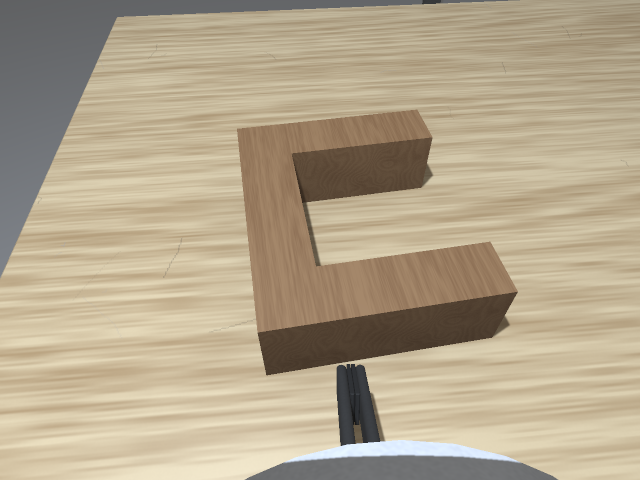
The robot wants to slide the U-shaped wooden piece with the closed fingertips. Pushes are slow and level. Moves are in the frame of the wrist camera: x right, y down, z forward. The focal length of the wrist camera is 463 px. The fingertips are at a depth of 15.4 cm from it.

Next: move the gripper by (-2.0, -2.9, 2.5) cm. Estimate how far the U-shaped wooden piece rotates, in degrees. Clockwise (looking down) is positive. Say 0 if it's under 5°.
10

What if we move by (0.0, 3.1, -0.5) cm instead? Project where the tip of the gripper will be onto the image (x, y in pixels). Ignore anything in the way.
(351, 477)

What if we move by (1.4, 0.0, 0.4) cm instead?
(390, 374)

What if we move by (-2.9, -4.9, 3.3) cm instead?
(273, 230)

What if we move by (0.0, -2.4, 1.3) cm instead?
(348, 300)

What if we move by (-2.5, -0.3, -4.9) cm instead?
(254, 430)
